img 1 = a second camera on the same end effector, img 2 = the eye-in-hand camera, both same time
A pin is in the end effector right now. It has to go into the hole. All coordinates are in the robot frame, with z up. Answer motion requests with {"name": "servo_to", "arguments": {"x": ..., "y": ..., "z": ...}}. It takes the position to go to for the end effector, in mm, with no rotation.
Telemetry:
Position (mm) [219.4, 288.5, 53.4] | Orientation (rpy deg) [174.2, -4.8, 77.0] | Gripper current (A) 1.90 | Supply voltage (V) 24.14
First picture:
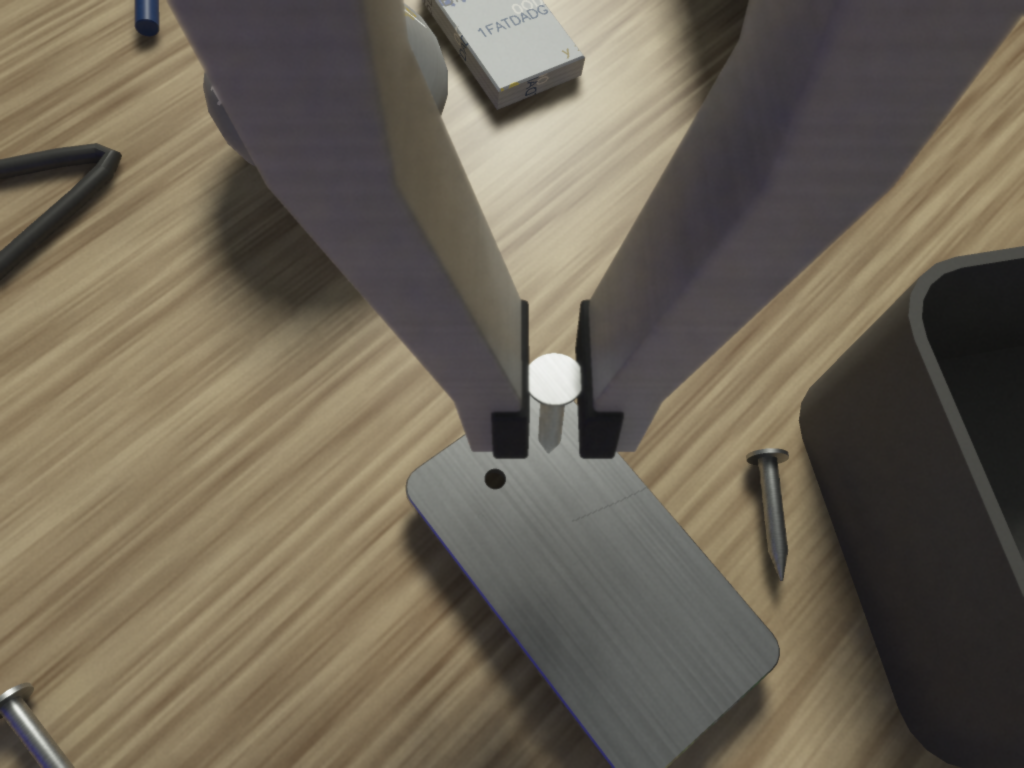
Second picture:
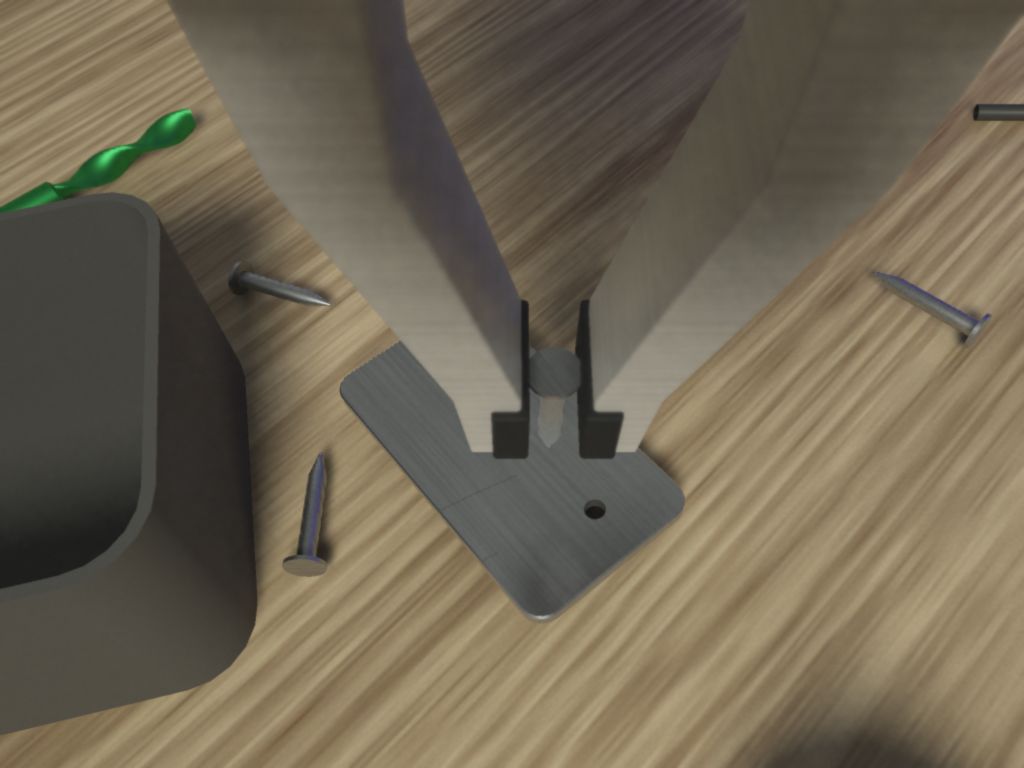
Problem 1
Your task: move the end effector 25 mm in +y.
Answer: {"name": "servo_to", "arguments": {"x": 219.4, "y": 313.5, "z": 53.4}}
